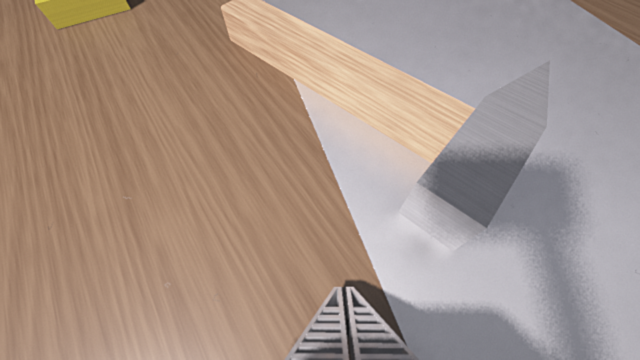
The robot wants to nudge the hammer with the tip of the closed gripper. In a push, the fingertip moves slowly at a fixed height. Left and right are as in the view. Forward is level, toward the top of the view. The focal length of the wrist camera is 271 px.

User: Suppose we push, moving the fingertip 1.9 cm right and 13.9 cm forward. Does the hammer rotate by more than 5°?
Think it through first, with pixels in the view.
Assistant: The push goes from (343, 295) to (362, 79).
In the view, it goes mostly up.
The center of mass is at (463, 143). Projected to the push's height, it's at (456, 154).
The push's line passes left of the center of mass.
Pushing up, left of the center of mass, turns it clockwise.
Answer: Yes

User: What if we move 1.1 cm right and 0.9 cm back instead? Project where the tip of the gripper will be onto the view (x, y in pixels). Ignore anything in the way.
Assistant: (371, 319)

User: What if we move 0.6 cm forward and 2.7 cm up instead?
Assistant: (348, 267)
